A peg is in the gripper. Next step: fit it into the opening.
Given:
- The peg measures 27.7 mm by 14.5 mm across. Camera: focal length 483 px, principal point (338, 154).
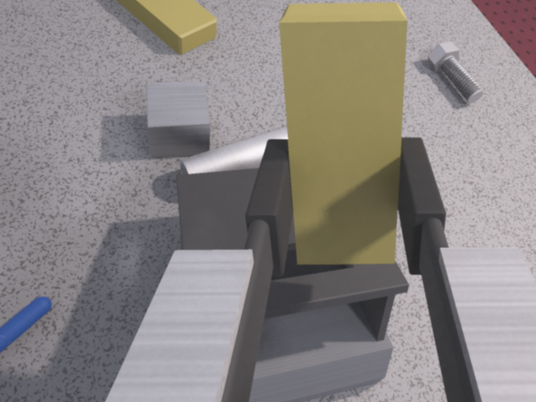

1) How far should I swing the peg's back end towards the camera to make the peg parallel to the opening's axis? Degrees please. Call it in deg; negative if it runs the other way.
2
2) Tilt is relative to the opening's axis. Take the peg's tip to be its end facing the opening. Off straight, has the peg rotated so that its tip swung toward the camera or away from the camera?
Toward the camera
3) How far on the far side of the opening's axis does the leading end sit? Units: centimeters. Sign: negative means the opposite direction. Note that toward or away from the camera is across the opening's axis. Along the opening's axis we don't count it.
-1.73
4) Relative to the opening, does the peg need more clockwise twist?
No.
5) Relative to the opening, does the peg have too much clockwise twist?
Yes.
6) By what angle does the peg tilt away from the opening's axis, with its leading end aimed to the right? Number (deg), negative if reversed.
8
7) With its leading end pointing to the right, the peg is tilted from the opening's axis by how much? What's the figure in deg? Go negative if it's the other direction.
8
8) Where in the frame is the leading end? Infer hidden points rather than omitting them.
(345, 250)
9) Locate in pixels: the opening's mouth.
(304, 255)
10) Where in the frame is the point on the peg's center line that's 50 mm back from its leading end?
(344, 93)
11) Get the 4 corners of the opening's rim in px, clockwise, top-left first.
(258, 245), (336, 235), (350, 265), (267, 279)
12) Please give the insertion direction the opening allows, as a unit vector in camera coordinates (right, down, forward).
[-0.12, 0.84, 0.52]
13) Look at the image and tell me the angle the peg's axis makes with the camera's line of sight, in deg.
50°
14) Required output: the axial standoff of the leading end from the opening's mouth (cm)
2.11 cm
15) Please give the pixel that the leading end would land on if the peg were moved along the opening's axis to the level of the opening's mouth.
(337, 298)
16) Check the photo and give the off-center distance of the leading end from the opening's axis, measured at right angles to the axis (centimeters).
2.17 cm
